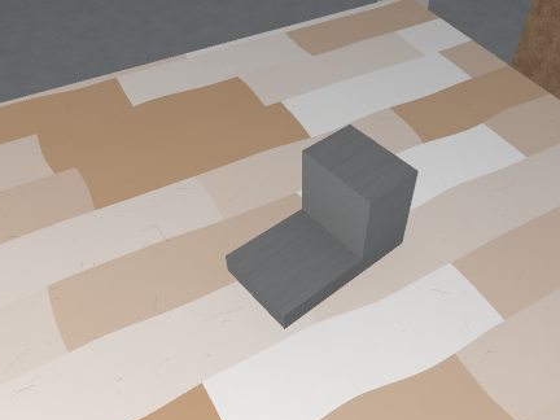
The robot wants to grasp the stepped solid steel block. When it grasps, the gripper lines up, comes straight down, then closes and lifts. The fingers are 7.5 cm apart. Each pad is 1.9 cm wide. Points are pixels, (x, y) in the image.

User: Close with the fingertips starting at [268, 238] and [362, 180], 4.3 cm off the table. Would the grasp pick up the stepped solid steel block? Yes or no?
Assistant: No
